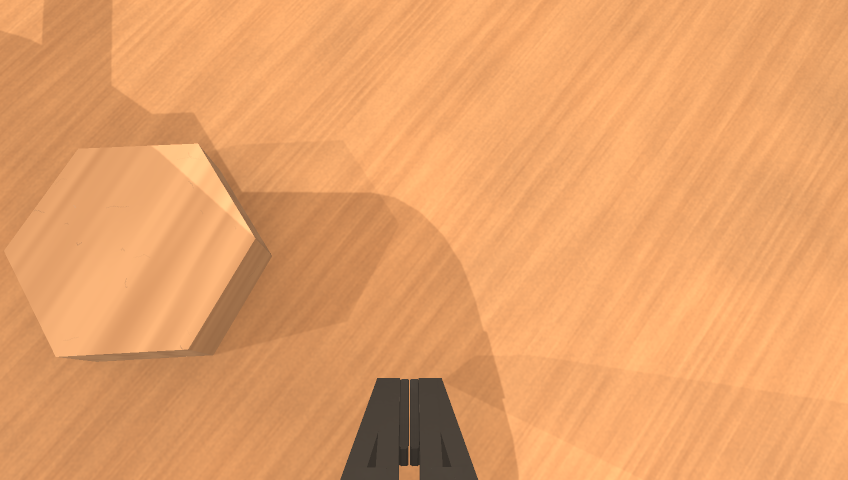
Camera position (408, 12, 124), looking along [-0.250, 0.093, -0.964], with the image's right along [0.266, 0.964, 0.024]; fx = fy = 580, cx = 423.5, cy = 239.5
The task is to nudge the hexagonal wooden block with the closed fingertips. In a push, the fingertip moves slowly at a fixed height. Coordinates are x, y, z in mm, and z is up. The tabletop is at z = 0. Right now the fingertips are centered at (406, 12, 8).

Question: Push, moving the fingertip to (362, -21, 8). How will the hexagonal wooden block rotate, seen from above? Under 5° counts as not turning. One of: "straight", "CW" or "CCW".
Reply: CCW

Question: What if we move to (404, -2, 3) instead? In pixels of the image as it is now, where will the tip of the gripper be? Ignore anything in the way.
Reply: (339, 399)
